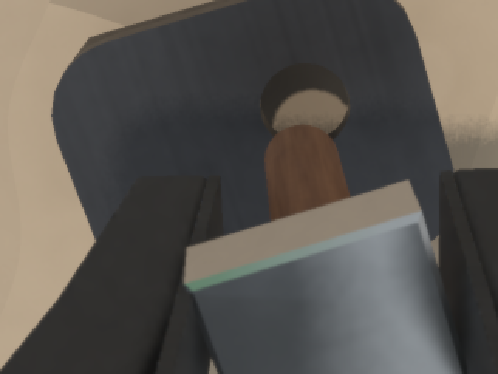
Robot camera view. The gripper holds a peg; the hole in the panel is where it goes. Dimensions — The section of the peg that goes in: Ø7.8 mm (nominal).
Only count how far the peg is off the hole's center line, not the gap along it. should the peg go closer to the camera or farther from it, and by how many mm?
closer to the camera, 3 mm
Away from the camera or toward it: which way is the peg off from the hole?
away
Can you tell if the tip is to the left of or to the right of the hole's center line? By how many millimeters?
1 mm left
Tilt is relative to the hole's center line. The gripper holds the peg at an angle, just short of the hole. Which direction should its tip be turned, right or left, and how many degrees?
Right, 3.4 degrees
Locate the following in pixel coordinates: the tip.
[301, 159]
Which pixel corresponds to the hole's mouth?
[305, 106]
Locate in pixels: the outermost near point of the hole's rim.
[304, 63]
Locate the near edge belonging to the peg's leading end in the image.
[300, 124]
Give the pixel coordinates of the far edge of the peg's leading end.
[302, 193]
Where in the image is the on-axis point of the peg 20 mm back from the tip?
[316, 236]
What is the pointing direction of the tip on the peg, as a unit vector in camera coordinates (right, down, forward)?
[-0.09, -0.30, 0.95]
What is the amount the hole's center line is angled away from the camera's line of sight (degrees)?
17.4
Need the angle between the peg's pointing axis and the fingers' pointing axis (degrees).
4.6
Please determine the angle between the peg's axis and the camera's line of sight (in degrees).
20.5
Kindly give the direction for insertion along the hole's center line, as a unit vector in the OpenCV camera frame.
[-0.03, -0.30, 0.95]
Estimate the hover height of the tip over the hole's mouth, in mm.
9
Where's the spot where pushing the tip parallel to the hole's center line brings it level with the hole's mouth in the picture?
[301, 132]
